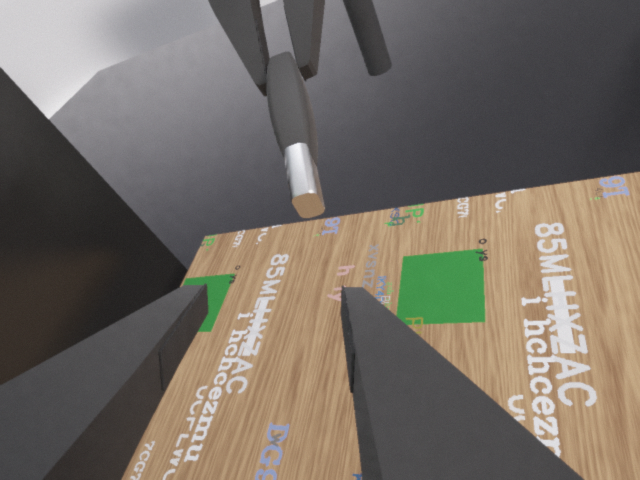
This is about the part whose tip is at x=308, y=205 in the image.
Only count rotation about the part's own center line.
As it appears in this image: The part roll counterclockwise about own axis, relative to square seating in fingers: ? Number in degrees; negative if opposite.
-5

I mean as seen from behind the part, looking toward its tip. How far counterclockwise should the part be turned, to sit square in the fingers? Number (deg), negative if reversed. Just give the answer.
-5
